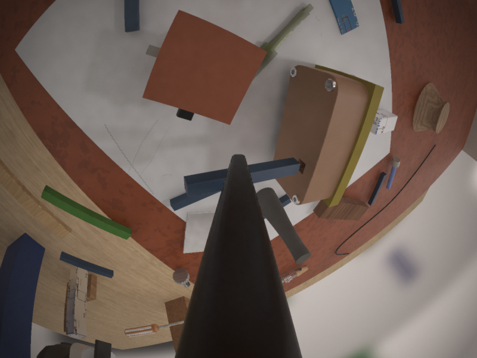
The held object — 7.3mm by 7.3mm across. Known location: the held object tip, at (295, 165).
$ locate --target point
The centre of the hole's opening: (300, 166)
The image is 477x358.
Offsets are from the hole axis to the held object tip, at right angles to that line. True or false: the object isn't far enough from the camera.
True
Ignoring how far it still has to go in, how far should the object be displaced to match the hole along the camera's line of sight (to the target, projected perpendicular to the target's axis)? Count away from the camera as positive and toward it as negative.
+5.0 mm
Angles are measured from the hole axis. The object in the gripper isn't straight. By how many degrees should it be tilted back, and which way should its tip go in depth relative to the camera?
4.1°, tip toward the camera
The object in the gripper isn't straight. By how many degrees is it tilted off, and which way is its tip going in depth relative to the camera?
4.1°, tip away from the camera
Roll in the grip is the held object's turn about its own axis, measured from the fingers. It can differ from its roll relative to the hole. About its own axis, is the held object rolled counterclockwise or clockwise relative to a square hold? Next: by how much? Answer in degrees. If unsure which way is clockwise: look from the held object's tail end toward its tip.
Can't tell exactly from this view: probably between 13.0° clockwise and 21.0° counterclockwise. I'd look again from closer, or from another side.
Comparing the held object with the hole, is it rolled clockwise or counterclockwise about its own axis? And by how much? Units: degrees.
Can't tell exactly from this view: somewhere between 25.0° clockwise and 9.0° counterclockwise. I'd look again from closer, or from another side.
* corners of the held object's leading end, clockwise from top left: (293, 157), (300, 163), (297, 174), (290, 167)
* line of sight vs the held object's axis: 50.9°
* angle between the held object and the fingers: 64.8°
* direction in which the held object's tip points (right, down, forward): [0.90, -0.18, 0.39]
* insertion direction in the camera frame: [0.94, -0.12, 0.33]
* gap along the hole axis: 7.7 mm
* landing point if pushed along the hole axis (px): (305, 164)
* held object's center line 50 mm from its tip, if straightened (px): (210, 175)
